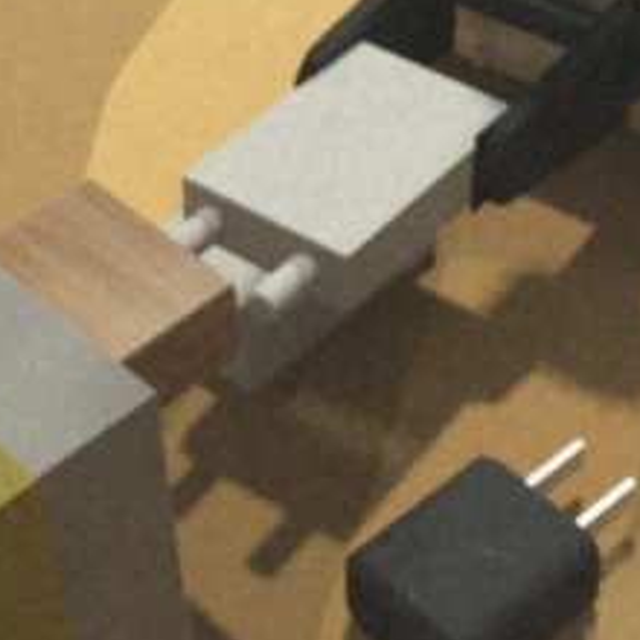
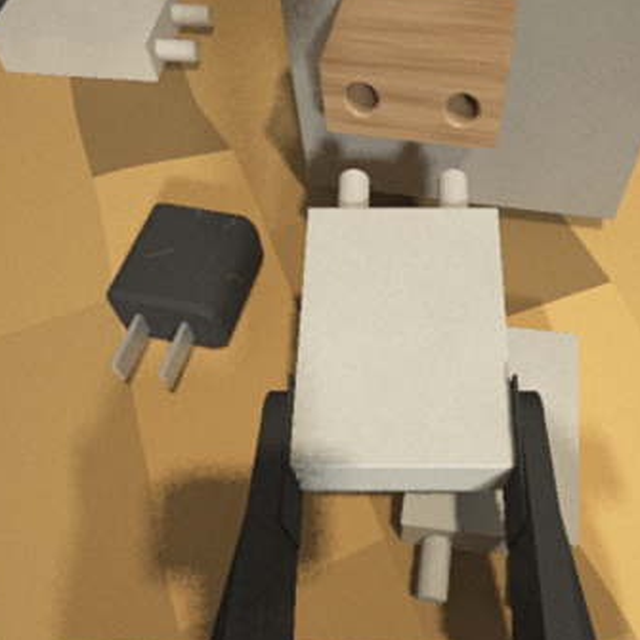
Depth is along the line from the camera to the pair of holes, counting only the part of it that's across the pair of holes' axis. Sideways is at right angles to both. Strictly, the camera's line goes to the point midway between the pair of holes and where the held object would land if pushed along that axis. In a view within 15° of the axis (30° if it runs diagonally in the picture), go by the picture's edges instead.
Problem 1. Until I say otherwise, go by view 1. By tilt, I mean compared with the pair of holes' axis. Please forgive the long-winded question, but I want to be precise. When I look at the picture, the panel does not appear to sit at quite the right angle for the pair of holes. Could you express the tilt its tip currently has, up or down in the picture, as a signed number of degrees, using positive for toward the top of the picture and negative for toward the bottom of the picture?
-4°

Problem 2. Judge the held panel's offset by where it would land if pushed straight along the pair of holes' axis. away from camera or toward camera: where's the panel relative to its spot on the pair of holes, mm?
away from camera, 9 mm

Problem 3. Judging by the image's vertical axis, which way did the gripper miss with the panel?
Down

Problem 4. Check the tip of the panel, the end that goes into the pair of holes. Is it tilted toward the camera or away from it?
Toward the camera

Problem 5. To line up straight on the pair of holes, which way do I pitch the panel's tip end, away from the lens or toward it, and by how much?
Away from the lens, 9°

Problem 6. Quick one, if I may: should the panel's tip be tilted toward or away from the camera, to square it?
Away
